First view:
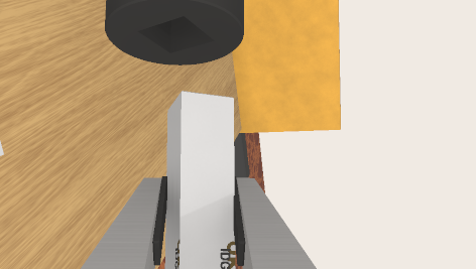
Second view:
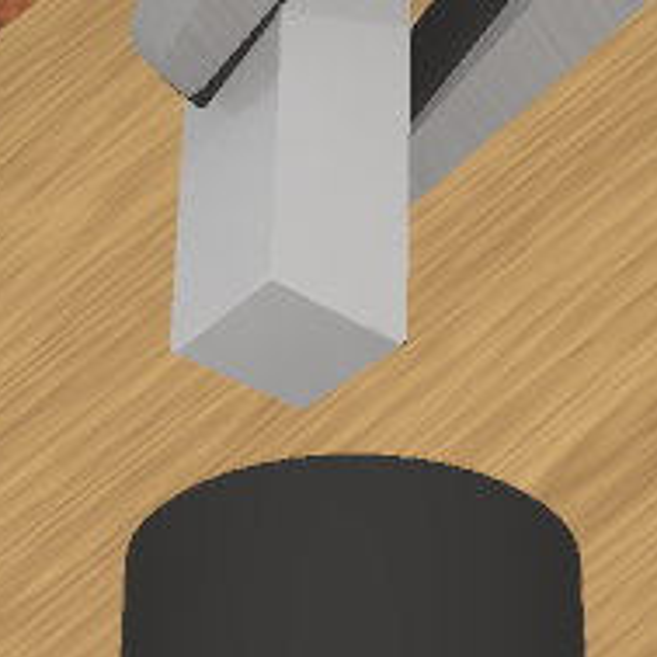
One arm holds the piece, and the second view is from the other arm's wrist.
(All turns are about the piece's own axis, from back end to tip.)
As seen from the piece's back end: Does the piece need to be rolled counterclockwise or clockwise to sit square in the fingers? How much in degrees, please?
18° counterclockwise
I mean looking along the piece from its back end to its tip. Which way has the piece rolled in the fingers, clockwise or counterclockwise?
Clockwise
